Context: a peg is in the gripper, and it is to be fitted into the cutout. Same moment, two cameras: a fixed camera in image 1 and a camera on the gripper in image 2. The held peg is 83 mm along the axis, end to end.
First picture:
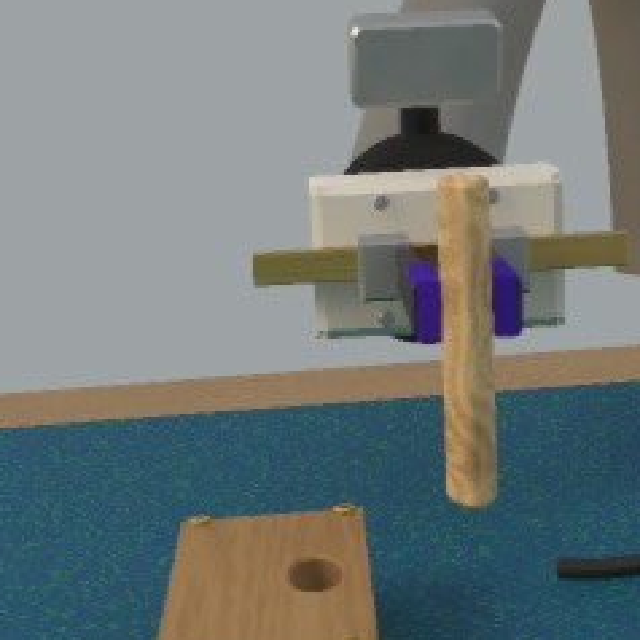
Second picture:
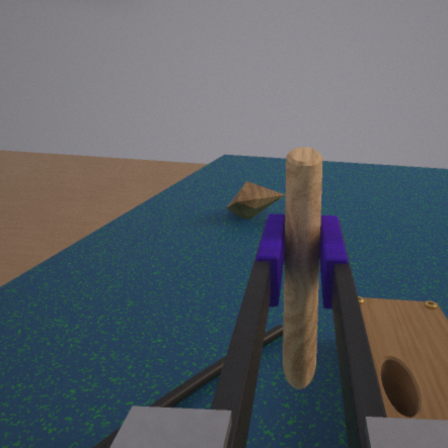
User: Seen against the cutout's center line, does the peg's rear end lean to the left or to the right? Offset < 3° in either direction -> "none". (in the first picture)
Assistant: none
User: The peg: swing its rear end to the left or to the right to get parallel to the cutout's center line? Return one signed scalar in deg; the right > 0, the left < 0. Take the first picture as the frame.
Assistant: -2
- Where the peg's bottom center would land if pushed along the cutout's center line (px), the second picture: [297, 394]
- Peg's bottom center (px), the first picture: [472, 496]
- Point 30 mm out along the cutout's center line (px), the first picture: [306, 461]
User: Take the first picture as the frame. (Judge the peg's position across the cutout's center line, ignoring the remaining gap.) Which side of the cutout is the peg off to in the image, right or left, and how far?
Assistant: Right, 42 mm
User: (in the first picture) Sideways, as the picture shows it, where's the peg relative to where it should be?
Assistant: Too far right
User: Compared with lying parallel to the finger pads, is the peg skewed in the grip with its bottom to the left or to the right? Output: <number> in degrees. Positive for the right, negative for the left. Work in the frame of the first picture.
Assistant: 0
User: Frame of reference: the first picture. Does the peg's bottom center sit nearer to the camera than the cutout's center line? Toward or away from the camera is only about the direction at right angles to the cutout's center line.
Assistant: No
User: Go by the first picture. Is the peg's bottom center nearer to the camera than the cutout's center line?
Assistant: No
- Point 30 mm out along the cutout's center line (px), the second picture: [405, 317]
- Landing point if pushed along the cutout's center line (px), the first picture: [475, 549]
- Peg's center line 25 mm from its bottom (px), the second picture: [300, 301]
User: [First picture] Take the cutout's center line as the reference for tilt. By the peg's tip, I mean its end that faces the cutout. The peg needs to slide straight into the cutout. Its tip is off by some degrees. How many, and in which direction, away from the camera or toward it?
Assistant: 2 degrees, toward the camera.
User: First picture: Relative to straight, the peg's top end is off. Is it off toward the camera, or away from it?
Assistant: away
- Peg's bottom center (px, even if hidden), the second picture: [299, 360]
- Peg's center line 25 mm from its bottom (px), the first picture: [469, 402]
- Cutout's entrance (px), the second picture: [399, 383]
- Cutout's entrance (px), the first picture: [315, 572]
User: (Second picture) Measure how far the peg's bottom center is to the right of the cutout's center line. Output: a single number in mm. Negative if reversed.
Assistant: -40
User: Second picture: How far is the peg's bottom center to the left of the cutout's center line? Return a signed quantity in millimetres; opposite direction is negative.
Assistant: +40
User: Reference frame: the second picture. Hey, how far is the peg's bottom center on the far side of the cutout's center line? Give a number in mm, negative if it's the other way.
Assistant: -17
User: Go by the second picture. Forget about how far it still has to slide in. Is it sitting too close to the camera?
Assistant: Yes
